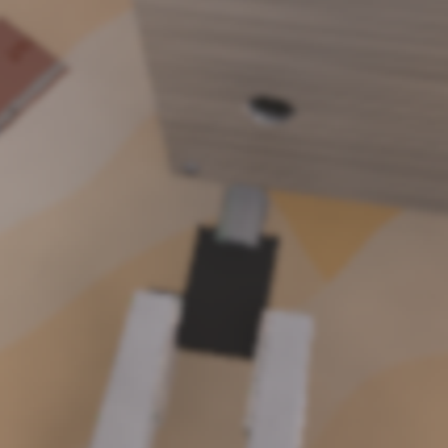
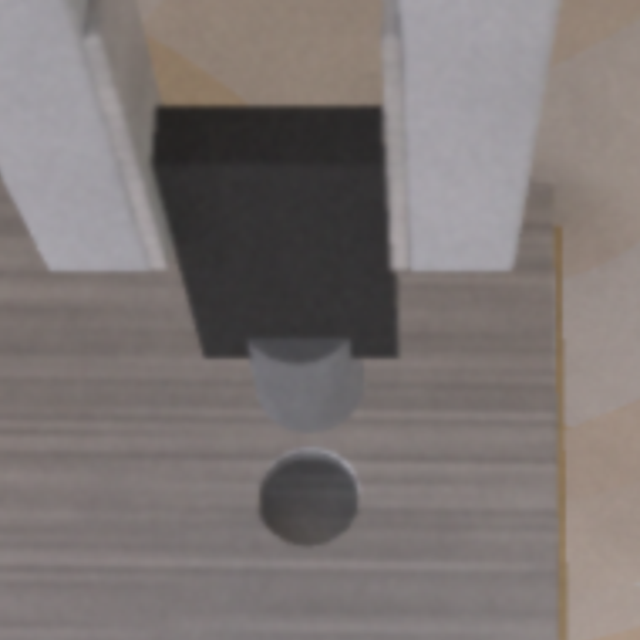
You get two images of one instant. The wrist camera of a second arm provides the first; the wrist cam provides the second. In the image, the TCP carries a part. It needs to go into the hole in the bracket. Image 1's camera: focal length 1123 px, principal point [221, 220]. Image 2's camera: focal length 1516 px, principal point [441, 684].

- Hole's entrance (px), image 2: [308, 496]
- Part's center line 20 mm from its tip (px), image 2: [288, 246]
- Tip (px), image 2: [310, 387]
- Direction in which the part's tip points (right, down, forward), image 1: [0.18, -0.91, 0.37]
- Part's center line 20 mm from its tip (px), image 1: [228, 290]
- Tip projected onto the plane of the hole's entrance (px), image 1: [263, 115]
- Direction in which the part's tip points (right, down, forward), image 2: [0.00, 0.33, 0.94]
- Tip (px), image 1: [246, 194]
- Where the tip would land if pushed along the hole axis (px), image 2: [324, 475]

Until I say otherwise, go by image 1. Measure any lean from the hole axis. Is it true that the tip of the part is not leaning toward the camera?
No

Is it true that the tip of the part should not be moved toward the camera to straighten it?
Yes
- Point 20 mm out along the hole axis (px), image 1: [252, 198]
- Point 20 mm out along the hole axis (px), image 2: [290, 401]
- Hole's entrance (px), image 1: [270, 110]

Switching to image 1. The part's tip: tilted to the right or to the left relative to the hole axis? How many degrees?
1° left

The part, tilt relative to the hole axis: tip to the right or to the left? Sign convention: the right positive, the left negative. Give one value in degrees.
-1

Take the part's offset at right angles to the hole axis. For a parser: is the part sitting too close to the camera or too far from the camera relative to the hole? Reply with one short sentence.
It is too far from the camera.

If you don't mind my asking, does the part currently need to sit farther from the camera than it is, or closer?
closer

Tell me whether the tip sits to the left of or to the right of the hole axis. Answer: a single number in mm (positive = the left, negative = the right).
1.2

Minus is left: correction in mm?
1.2 mm

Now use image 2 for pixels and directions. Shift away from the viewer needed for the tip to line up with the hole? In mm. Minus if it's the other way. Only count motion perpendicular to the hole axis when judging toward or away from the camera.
-1.9

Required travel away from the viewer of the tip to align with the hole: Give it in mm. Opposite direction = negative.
-1.9
